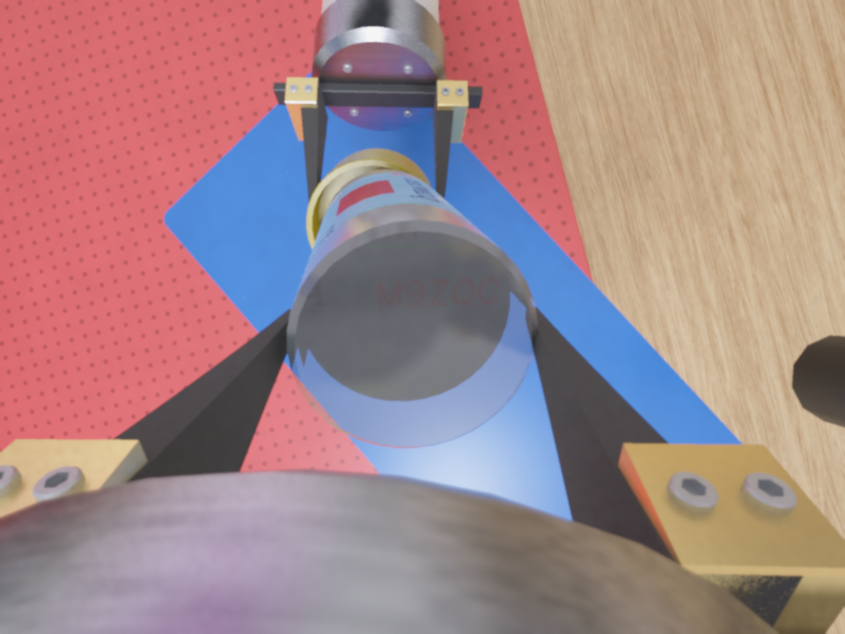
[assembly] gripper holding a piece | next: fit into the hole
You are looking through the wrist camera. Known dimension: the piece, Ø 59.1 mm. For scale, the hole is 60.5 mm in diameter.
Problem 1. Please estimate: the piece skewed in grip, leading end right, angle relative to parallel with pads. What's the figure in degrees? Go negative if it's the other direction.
-10
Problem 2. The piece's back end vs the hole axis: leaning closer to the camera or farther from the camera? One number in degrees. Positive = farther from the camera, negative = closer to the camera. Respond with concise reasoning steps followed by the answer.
Leading end at [386, 234]
50 mm back along its center line: [394, 264]
If it were straight, that would be at [381, 272]
The difference has a component of 9.7 px closer to the camera
At about 2.54 px/mm, that's 9.7 / 2.54 = 3.8 mm
Its back end leans asin(3.8 / 50) = 4° that way, so its leading end points farther from the camera
Final answer: -4
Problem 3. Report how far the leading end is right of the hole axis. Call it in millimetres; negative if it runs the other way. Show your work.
Leading end at [386, 234], hole at [373, 229]
Gap along the axis ≈ 12.9 mm
Pushed straight in, it lands at [387, 227]
Its miss has a component of 13.8 px right
Scale that way ≈ 2.04 px/mm
Offset = 13.8 / 2.04 = 6.8 mm
Final answer: +6.8
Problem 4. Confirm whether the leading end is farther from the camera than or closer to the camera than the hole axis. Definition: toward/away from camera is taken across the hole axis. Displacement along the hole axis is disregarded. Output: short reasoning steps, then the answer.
Leading end at [386, 234], hole at [373, 229]
Gap along the axis ≈ 12.9 mm
Pushed straight in, it lands at [387, 227]
Its miss has a component of 4.6 px closer to the camera
Scale that way ≈ 1.98 px/mm
Offset = 4.6 / 1.98 = 2.3 mm
Final answer: closer
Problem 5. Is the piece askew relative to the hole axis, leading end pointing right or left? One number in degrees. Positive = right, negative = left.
-5
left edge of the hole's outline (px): [312, 216]
